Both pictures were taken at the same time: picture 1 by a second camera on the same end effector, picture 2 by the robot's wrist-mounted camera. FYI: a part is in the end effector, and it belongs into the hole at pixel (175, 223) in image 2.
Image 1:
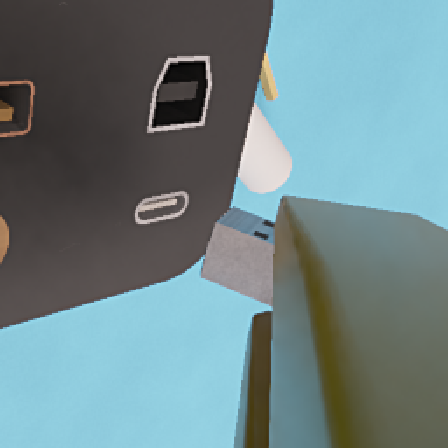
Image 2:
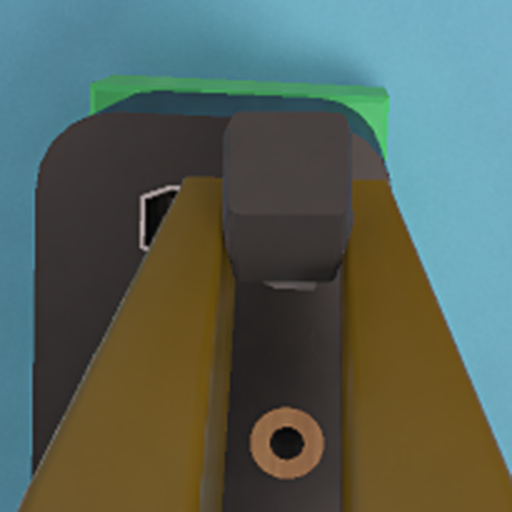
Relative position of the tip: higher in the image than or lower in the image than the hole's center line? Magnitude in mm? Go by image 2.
lower, 1.6 mm
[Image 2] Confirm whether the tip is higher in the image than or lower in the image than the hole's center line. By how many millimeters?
lower, 1.6 mm
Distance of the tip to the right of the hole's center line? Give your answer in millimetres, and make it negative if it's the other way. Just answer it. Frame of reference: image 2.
+14.6
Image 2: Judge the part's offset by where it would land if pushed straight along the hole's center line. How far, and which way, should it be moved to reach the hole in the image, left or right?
14.6 mm left
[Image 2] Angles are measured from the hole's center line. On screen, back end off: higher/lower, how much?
Higher, 23°
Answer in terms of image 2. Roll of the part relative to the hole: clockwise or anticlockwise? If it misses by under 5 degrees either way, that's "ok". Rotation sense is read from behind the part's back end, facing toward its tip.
ok
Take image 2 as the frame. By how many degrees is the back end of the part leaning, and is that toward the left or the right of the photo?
3°, toward the right.
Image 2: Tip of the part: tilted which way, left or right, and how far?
3° to the left
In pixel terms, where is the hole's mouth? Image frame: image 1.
[182, 93]
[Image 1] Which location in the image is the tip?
[217, 239]
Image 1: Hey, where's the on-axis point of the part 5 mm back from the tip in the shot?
[253, 253]
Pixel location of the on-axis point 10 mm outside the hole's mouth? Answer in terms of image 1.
[238, 121]
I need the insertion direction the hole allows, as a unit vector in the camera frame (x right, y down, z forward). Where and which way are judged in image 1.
[-0.67, -0.50, 0.56]
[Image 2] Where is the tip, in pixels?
[284, 255]
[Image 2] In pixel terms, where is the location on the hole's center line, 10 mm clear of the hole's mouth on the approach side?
[164, 239]
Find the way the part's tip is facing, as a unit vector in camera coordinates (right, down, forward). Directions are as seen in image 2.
[-0.03, 0.27, 0.96]
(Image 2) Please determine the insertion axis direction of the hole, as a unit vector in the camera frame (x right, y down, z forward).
[0.02, -0.13, 0.99]
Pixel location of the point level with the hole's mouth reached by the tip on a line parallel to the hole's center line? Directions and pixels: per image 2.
[288, 235]
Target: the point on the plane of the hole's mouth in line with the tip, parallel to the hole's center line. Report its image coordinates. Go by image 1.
[158, 202]
